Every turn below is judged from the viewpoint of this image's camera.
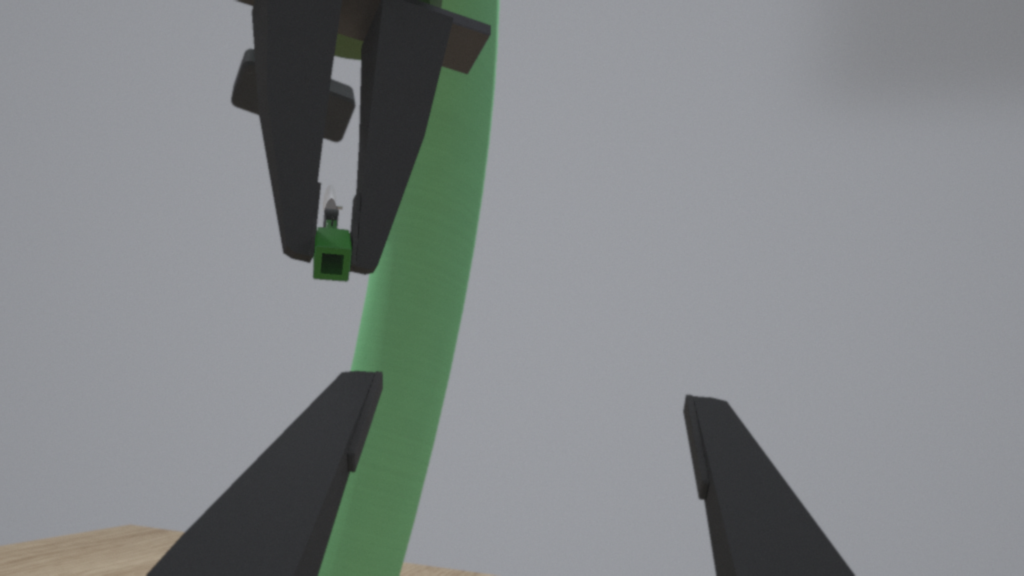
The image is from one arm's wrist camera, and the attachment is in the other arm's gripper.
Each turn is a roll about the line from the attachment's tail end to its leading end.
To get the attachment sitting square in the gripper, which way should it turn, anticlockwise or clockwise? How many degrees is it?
clockwise, 10°
